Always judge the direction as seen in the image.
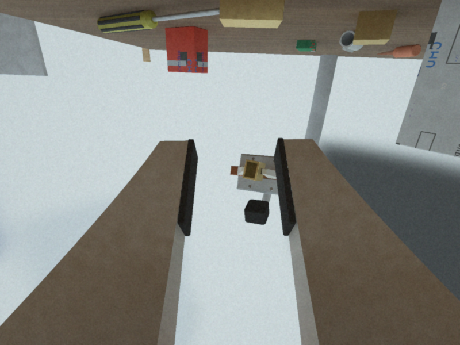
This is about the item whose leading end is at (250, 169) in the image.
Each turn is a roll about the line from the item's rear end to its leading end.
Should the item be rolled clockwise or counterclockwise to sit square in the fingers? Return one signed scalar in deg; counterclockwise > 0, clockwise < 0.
5
